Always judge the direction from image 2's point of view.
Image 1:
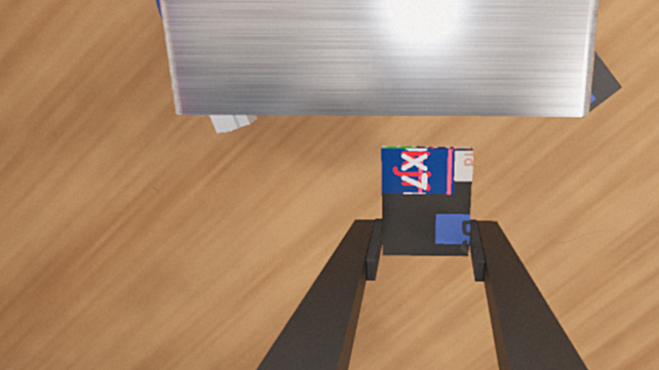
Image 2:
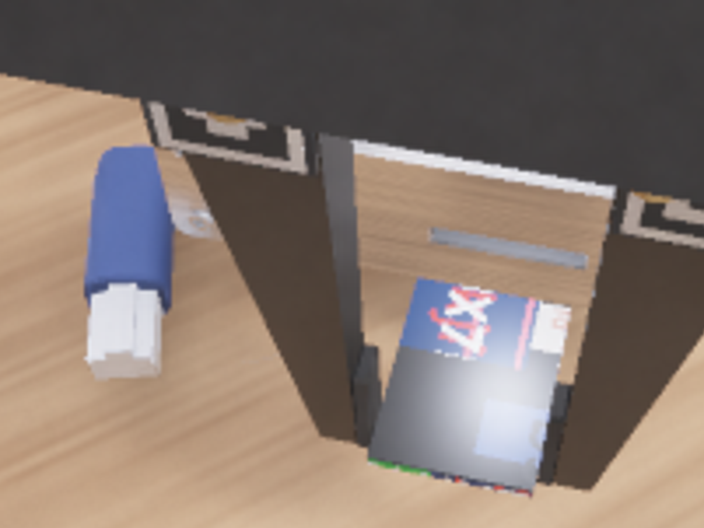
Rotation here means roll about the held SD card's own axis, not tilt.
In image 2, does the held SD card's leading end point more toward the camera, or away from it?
away
